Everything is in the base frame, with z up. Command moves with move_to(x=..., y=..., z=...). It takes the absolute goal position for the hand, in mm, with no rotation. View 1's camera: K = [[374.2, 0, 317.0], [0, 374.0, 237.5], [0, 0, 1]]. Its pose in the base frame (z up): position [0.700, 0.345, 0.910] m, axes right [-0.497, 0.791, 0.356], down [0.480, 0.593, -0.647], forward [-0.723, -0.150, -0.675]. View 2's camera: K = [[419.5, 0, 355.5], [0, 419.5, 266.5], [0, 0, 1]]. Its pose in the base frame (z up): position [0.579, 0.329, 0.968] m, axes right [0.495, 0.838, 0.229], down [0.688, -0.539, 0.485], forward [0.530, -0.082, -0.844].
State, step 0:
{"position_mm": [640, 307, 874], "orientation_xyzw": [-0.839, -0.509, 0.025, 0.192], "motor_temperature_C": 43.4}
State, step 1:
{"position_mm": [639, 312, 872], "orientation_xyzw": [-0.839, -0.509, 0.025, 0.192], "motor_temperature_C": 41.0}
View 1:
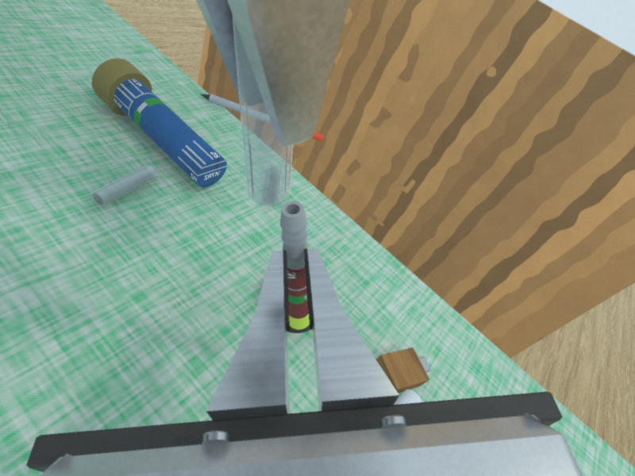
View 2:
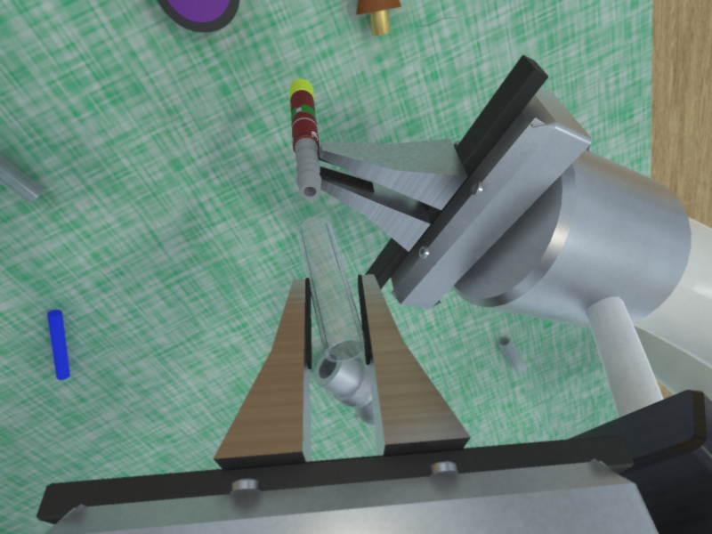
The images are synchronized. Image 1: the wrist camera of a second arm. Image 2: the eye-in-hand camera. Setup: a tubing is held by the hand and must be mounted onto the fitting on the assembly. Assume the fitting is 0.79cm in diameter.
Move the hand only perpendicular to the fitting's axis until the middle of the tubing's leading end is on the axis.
move_to(x=634, y=314, z=874)
